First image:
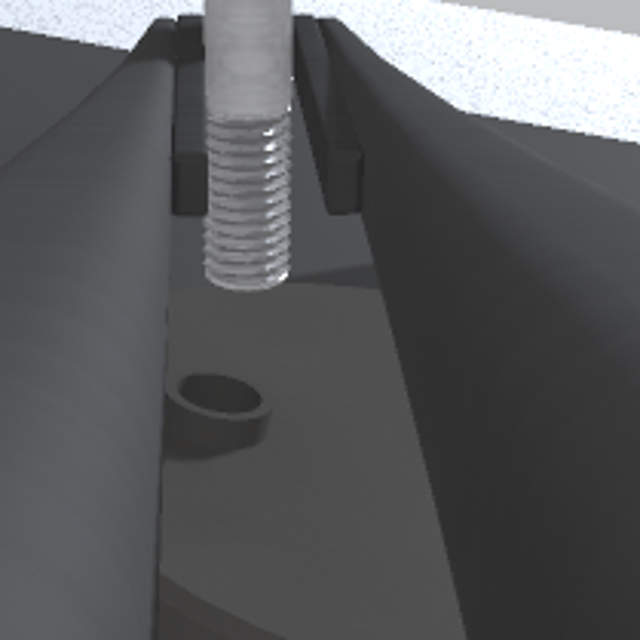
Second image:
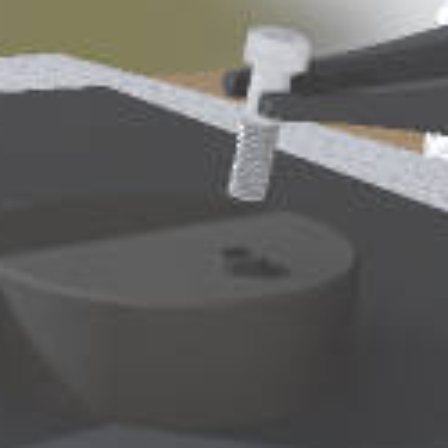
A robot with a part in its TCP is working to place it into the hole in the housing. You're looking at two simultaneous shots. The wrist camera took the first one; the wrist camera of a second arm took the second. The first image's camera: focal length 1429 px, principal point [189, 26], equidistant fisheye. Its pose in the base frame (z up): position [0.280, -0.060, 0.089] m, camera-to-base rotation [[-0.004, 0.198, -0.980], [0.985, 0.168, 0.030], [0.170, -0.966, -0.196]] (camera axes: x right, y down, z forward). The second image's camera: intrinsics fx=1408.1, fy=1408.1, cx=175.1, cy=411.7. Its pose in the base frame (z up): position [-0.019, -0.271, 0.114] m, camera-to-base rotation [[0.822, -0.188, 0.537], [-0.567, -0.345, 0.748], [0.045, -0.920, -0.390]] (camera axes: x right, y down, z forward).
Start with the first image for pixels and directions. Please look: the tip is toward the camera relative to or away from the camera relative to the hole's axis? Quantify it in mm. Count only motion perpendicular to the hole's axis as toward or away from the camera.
Toward, 0.5 mm
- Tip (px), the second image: [246, 193]
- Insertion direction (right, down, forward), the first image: [-0.17, 0.97, 0.20]
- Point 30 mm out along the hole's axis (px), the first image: [278, 92]
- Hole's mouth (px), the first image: [219, 392]
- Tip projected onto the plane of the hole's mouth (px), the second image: [242, 252]
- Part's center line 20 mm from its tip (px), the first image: [248, 65]
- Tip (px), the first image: [246, 275]
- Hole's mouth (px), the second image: [240, 253]

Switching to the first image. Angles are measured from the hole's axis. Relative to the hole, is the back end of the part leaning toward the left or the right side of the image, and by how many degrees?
Toward the left side, 9.9 degrees

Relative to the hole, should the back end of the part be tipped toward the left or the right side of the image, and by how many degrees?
Toward the right side, 9.9 degrees
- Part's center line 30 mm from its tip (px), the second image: [277, 51]
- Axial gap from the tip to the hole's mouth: 12.6 mm
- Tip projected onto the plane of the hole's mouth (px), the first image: [222, 396]
